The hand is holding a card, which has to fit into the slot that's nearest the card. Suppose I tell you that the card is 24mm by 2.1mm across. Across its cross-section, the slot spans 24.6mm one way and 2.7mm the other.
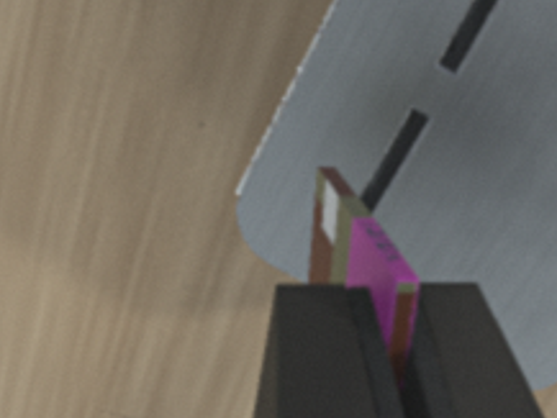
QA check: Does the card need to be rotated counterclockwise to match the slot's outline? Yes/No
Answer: No

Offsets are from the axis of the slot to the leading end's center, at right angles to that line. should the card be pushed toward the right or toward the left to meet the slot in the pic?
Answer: toward the right

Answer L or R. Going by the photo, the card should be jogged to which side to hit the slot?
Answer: R

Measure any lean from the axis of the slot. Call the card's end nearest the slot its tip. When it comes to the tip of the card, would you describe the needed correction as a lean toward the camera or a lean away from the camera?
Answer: Toward

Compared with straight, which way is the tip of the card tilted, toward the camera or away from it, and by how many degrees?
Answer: Away from the camera, 7.9°

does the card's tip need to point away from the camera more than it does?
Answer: no

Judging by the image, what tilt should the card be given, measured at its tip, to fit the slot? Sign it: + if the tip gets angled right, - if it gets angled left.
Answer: 17.4°

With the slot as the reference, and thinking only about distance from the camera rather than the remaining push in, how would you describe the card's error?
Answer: Further from the camera than the target

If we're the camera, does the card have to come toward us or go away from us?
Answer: toward us
